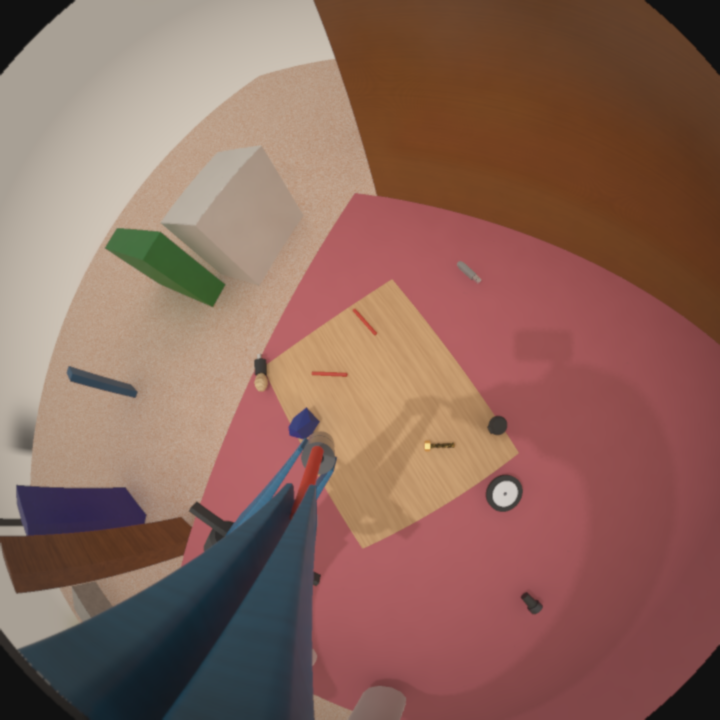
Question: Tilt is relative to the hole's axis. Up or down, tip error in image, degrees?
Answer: Up 15.2°

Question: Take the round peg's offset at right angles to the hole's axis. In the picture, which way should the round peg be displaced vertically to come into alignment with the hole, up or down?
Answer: Down

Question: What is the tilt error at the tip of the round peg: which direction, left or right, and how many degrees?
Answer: Right, 5.3°

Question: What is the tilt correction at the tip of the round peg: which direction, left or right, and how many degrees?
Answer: Left, 5.3°
